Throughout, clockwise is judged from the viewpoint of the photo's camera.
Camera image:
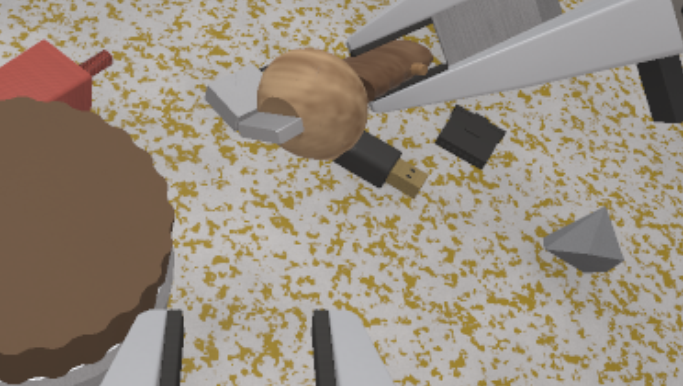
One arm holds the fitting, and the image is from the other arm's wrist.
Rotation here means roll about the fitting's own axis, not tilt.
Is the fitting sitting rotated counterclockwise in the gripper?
no
